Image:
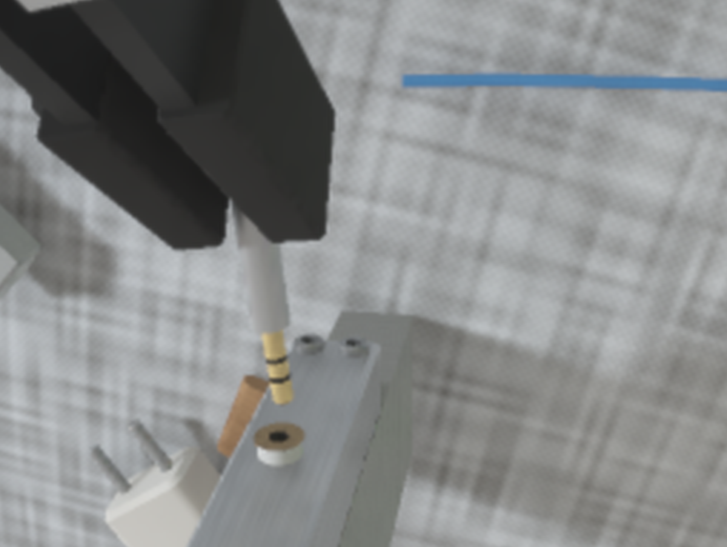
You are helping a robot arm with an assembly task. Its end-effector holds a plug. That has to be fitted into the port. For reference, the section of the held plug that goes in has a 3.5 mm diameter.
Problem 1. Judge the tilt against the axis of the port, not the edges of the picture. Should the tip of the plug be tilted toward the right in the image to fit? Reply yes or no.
no

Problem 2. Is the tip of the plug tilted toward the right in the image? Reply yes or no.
yes

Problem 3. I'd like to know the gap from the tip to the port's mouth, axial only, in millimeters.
7.9 mm

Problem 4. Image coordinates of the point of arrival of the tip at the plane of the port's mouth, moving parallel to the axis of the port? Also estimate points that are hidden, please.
(287, 440)

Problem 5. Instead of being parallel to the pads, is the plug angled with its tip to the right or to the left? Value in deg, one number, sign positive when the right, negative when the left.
0

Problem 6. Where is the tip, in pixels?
(284, 401)

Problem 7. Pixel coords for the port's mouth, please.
(279, 436)

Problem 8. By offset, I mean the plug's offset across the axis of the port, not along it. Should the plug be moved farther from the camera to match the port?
Yes

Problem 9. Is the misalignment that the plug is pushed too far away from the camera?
No

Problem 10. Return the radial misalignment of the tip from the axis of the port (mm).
2.1 mm
